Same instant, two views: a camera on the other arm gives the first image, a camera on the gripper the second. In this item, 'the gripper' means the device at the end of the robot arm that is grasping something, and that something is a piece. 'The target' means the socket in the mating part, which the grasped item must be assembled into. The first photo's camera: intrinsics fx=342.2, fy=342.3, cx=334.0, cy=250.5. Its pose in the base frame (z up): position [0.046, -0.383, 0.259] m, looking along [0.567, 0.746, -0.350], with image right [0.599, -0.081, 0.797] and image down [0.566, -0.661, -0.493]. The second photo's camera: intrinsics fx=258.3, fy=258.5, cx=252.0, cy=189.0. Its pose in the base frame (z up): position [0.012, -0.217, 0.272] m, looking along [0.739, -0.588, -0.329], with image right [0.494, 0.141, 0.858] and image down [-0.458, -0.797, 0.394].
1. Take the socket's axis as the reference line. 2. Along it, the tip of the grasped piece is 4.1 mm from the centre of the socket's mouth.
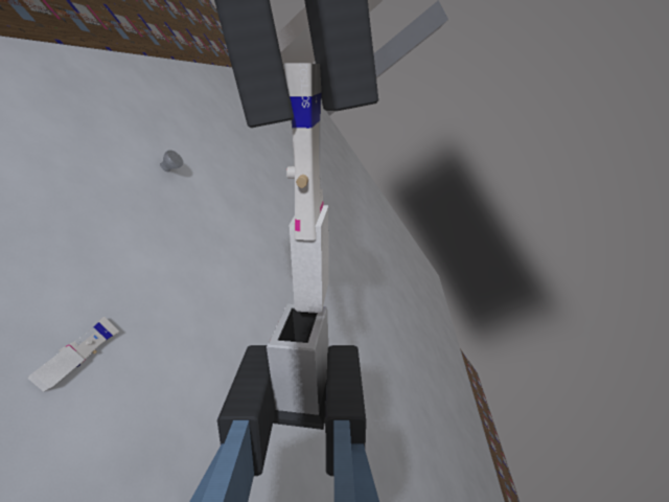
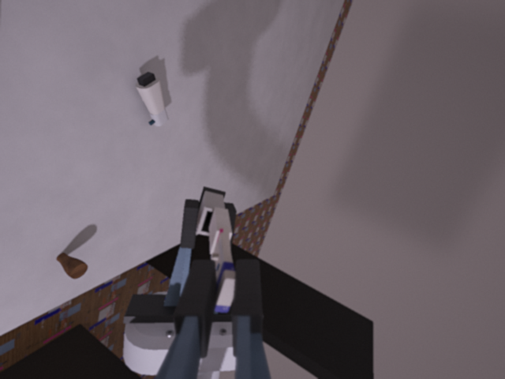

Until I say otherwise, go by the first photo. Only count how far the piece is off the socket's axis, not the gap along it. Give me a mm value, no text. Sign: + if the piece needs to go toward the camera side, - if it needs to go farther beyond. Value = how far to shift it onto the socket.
5.6
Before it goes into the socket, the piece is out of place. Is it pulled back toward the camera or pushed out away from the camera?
Pushed out
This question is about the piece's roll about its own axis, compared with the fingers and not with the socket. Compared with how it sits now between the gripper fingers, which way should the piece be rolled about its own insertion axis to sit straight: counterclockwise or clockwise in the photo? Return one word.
counterclockwise
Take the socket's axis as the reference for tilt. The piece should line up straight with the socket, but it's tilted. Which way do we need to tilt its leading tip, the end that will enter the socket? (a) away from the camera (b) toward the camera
b
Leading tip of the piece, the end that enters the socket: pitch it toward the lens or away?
Toward the lens
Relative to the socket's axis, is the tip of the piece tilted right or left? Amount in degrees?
1° left
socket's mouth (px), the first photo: (299, 324)
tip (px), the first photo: (312, 298)
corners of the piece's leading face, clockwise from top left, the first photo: (305, 286), (327, 287), (321, 312), (296, 311)
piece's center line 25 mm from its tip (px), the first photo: (310, 216)
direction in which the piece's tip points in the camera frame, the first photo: [0.00, 0.88, 0.47]
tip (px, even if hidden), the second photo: (218, 217)
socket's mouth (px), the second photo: (210, 222)
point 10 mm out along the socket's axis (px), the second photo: (210, 231)
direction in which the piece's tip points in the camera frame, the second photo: [-0.17, -0.40, 0.90]
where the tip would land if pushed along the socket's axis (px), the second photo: (218, 214)
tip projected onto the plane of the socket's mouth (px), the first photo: (313, 310)
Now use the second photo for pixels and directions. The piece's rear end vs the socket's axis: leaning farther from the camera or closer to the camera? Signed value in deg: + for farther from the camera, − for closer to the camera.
2
